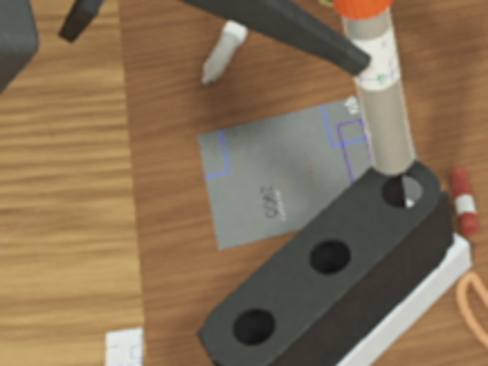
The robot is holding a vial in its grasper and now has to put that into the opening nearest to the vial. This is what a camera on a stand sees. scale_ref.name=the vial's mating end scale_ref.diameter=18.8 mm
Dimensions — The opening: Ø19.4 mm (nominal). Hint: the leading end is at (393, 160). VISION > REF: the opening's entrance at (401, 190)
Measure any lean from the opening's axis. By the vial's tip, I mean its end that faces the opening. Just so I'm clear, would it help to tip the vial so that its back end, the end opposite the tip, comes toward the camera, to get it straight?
Yes
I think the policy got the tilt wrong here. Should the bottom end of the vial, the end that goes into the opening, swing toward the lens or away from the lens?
away
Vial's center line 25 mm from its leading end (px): (385, 121)
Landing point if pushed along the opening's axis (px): (399, 195)
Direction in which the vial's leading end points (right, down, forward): [0.08, 0.61, 0.79]
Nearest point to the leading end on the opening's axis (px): (394, 155)
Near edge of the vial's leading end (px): (395, 173)
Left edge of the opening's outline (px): (381, 194)
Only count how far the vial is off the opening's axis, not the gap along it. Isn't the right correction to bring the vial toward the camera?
No
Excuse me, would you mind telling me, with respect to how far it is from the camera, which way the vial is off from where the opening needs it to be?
Too near the camera
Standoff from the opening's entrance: 27.8 mm
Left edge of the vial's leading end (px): (374, 163)
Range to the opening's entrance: 58.8 cm
